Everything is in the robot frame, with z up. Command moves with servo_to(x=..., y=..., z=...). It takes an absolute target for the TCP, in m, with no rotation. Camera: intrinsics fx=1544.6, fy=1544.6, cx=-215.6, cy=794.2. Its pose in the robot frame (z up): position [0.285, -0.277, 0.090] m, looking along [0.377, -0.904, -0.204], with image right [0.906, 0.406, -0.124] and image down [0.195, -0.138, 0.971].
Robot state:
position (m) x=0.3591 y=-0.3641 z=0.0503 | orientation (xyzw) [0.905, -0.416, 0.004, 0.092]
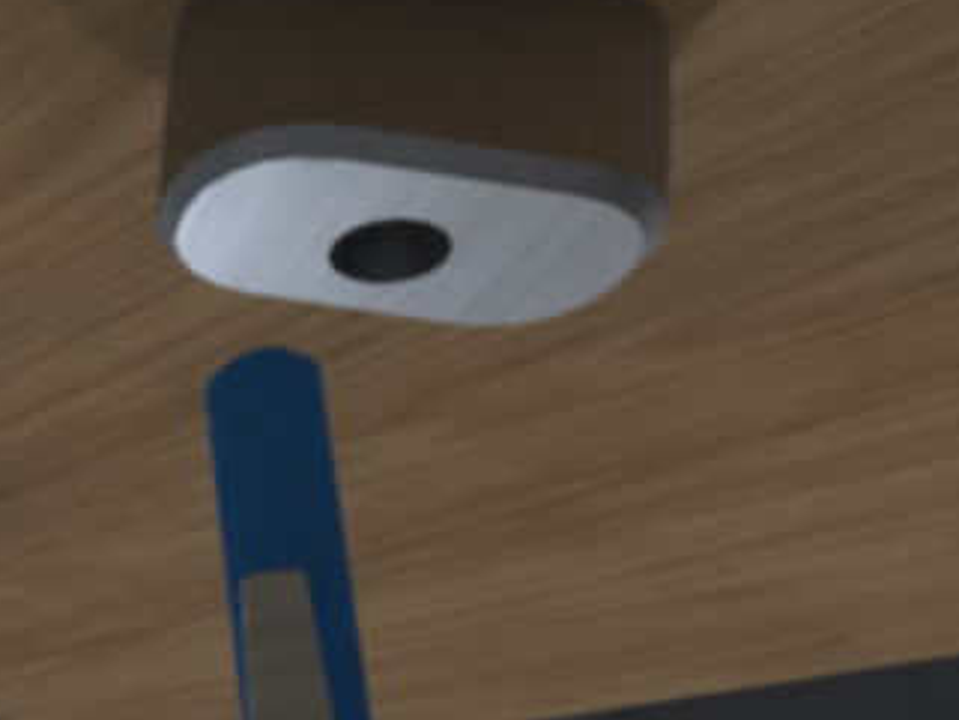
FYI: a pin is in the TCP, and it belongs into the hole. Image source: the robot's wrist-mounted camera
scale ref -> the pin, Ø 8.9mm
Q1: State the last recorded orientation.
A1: [0.905, -0.416, 0.004, 0.092]

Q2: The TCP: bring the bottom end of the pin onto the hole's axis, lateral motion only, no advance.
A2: servo_to(x=0.3673, y=-0.3595, z=0.0503)
